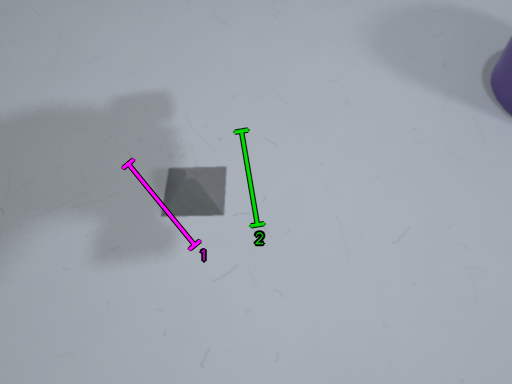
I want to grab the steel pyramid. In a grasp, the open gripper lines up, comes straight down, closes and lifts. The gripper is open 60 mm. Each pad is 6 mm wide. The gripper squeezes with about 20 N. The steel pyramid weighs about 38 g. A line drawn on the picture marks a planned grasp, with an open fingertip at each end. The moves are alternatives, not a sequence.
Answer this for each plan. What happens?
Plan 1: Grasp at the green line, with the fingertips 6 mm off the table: The fingers miss it, and close on air.
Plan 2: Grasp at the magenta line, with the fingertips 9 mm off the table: The fingers miss it, and close on air.
